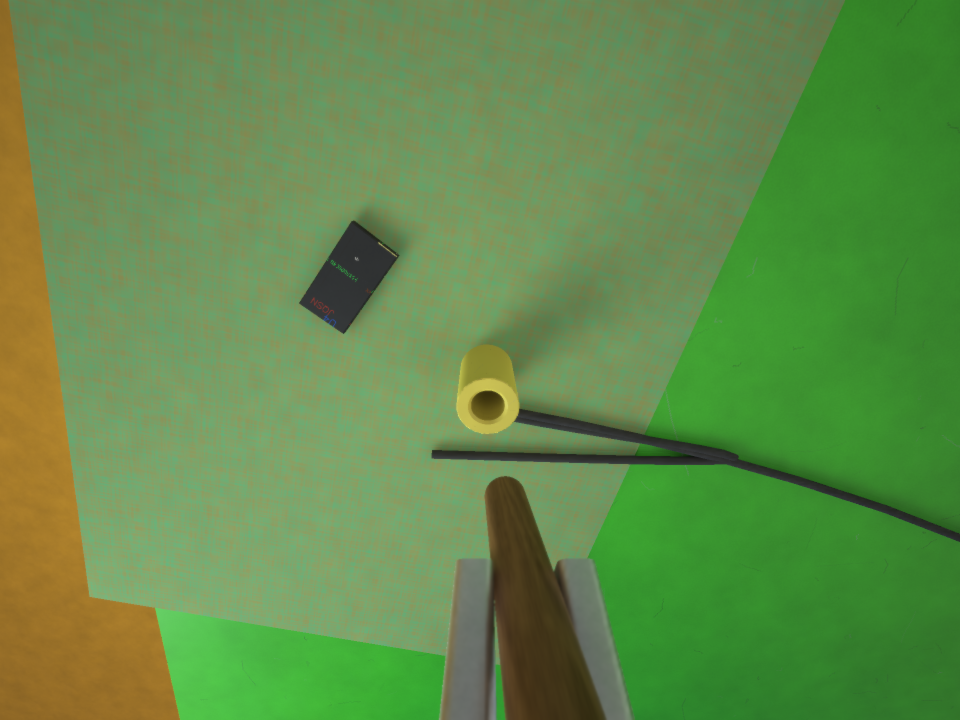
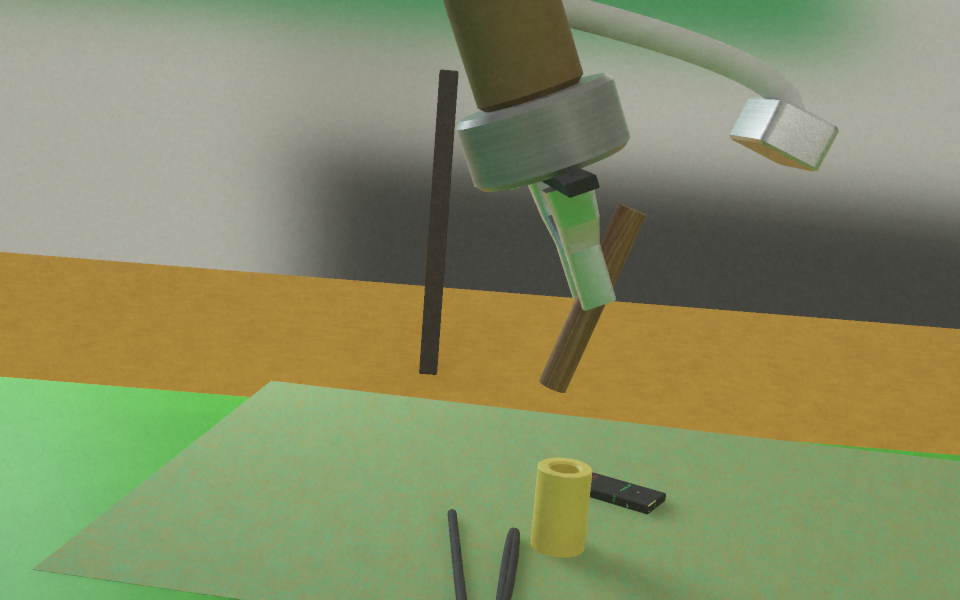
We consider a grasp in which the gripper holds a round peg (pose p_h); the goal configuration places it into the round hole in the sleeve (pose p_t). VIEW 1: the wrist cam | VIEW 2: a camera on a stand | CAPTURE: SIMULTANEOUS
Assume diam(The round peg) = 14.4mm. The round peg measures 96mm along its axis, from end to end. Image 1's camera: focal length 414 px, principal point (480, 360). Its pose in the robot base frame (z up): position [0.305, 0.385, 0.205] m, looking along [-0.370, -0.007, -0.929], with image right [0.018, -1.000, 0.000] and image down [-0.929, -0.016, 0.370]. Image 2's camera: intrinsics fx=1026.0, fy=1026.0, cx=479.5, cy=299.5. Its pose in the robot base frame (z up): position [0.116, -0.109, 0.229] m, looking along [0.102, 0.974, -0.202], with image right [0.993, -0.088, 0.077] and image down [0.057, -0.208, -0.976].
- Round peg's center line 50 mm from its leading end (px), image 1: (523, 579)
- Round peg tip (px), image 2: (552, 386)
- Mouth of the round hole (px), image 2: (565, 467)
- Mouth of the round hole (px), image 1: (487, 407)
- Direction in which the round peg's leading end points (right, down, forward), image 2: [-0.39, 0.90, 0.18]
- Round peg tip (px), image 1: (504, 496)
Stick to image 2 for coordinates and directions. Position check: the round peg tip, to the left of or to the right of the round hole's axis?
Left
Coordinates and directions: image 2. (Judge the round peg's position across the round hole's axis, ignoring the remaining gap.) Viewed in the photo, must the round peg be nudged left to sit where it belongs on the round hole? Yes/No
No
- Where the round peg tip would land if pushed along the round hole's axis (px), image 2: (544, 470)
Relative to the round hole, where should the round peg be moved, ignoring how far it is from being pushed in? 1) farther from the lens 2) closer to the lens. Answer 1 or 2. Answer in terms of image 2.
1
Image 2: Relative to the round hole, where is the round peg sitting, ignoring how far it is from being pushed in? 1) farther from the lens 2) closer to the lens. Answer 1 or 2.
2
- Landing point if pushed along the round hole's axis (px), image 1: (499, 430)
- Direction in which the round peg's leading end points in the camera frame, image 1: [-0.03, -0.06, 1.00]
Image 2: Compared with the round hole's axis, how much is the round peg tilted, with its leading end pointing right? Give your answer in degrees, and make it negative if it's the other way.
-18
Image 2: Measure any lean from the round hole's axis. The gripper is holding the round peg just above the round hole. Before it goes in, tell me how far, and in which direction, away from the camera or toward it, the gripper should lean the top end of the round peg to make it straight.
3 degrees, toward the camera
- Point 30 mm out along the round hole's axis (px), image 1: (489, 445)
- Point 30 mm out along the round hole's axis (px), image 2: (570, 411)
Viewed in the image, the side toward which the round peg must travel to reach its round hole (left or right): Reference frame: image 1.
Left
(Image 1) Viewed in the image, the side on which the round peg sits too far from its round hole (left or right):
Right
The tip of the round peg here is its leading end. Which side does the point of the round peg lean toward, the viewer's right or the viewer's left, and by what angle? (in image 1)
The viewer's left, 3°
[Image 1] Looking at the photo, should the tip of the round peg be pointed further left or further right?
It should be pointed further right.
